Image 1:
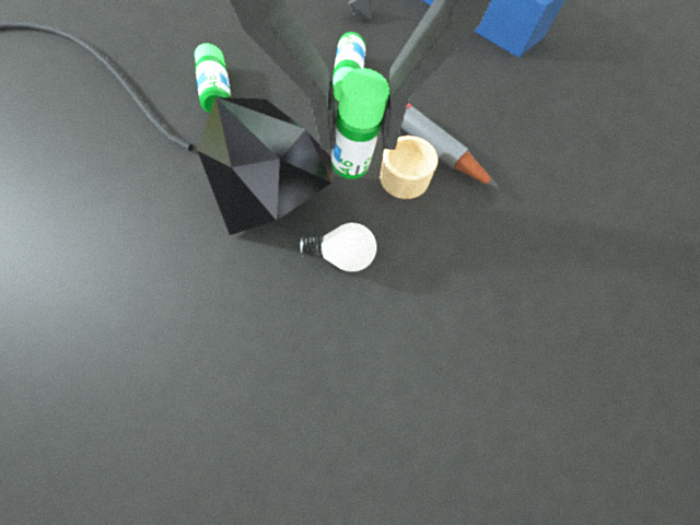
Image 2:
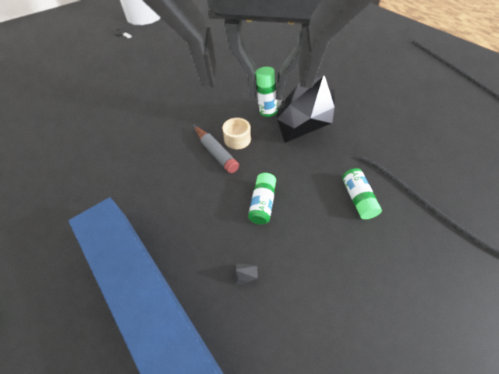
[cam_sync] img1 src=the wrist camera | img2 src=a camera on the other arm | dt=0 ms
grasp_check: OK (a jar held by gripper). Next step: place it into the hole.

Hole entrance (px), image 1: [410, 156]
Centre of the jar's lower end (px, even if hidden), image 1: [349, 164]
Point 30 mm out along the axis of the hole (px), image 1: [422, 116]
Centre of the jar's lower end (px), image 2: [268, 112]
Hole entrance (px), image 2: [236, 126]
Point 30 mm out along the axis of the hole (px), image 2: [234, 105]
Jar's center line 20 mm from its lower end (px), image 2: [267, 97]
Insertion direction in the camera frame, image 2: [0.02, 0.58, 0.82]
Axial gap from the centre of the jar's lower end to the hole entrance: 10.7 mm
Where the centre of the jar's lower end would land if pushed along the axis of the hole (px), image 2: [268, 119]
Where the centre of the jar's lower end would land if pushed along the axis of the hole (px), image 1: [349, 177]

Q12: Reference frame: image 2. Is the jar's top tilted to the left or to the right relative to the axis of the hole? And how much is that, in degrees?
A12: 6.5° left

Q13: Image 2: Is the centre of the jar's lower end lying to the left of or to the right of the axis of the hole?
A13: Right

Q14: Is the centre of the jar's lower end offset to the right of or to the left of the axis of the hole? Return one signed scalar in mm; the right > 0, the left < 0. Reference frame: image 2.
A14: 37.7

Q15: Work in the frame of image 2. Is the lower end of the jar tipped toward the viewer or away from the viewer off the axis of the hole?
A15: Toward

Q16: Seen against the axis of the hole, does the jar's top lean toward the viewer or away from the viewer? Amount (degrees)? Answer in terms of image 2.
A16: 3.4° away

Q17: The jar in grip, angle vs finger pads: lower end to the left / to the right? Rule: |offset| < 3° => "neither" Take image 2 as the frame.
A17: Right

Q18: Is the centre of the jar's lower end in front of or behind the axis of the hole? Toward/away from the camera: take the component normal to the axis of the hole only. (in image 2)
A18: Behind

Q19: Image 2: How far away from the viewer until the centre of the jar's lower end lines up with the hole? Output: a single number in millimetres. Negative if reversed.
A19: -11.3
